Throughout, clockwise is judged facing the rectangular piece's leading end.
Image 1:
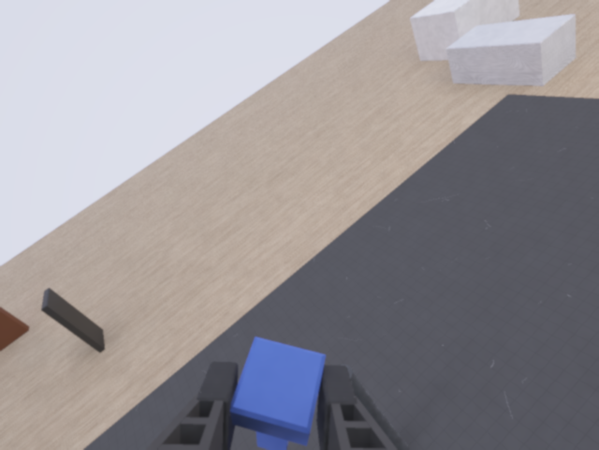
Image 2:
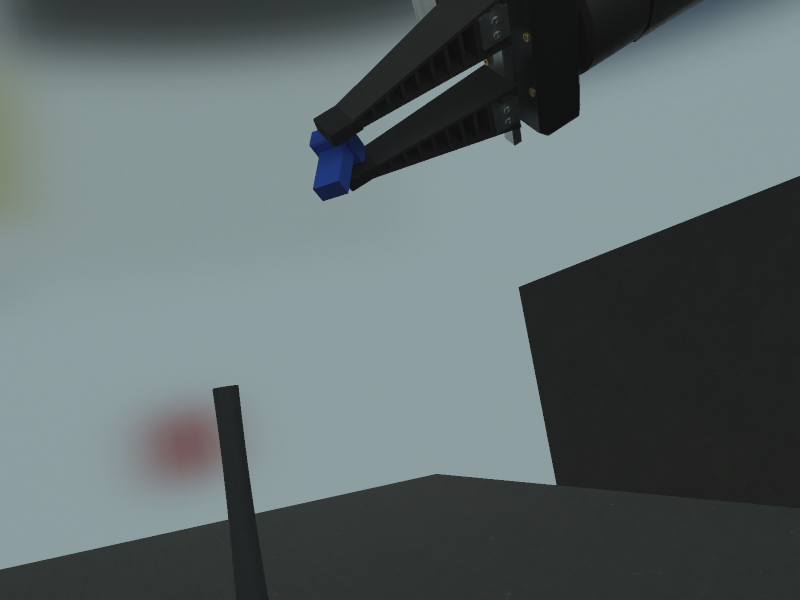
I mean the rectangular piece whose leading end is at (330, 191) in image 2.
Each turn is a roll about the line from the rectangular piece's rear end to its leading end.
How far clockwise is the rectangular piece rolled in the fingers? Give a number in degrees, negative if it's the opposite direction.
-13
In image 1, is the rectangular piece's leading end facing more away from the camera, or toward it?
away
